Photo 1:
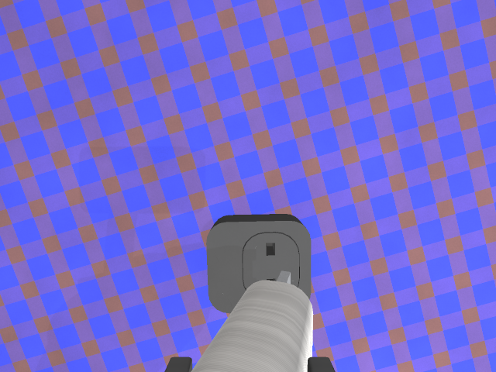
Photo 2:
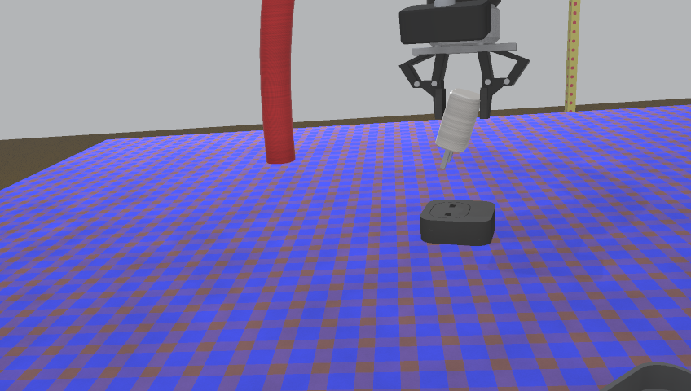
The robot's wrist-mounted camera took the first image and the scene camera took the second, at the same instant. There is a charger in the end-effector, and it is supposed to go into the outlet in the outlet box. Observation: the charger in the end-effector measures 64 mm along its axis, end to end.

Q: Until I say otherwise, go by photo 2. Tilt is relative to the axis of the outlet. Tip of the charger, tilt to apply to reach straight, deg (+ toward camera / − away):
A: 3°

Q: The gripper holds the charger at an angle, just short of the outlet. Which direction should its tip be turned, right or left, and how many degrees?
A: Right, 17 degrees

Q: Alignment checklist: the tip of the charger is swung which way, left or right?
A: left

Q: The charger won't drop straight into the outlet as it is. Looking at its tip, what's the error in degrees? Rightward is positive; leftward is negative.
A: -17°

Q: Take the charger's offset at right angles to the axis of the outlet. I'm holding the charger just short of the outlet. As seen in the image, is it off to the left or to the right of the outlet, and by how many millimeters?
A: To the left, 3.5 mm

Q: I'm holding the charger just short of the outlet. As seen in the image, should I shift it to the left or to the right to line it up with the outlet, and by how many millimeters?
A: To the right, 3.5 mm

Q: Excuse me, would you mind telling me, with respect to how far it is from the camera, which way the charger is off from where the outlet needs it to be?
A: Too near the camera
